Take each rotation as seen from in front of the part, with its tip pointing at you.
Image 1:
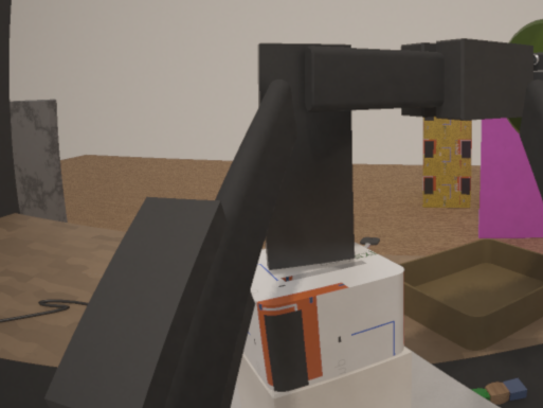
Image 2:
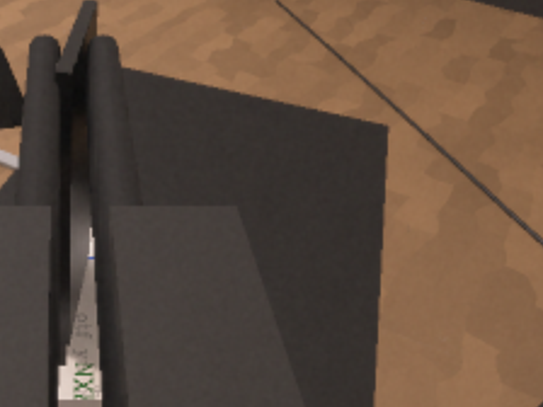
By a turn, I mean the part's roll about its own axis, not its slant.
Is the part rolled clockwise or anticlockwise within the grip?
Anticlockwise
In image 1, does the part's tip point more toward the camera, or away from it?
Away
